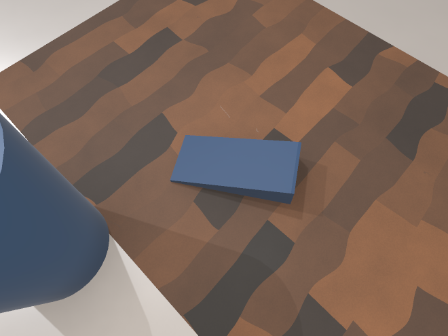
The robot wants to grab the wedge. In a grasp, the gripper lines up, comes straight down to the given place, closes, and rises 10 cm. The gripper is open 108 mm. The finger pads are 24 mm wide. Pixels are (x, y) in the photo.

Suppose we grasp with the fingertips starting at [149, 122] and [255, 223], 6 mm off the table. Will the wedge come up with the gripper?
No
